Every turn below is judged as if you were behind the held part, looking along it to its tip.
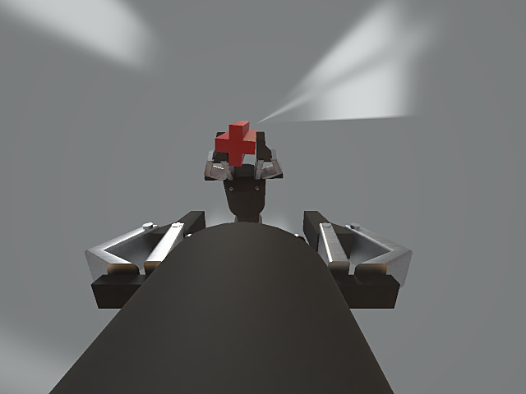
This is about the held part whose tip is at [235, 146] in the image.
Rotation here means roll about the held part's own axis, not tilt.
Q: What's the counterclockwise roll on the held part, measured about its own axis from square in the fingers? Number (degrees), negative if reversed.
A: +6
